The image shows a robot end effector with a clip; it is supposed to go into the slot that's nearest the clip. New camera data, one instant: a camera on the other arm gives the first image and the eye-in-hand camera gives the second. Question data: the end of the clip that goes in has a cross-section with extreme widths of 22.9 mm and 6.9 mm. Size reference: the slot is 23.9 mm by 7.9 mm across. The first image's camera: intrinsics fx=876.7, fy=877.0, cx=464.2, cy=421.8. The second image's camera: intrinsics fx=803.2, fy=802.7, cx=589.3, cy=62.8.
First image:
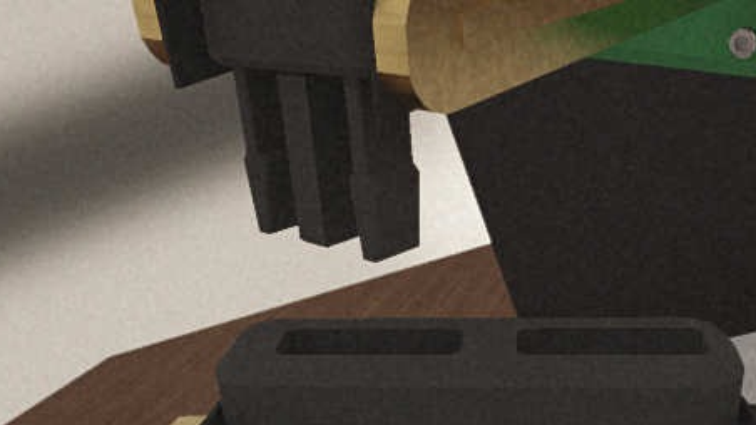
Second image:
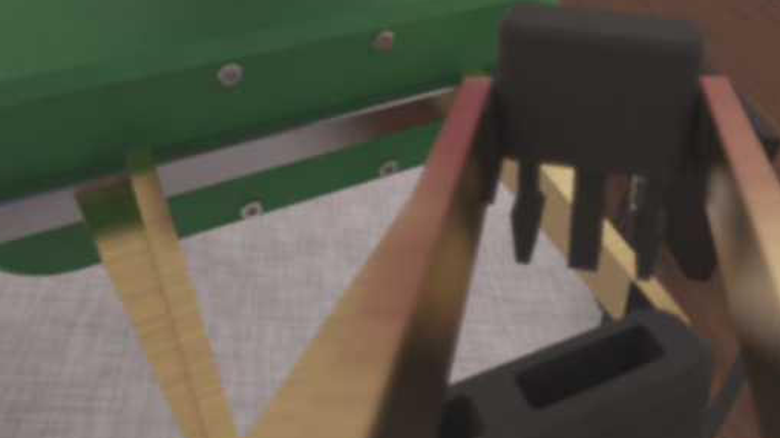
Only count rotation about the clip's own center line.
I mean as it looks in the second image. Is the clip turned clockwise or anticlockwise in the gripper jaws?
Clockwise
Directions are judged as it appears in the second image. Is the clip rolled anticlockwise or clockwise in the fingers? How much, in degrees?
7 deg clockwise
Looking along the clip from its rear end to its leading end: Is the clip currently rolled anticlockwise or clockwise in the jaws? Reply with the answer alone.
Clockwise
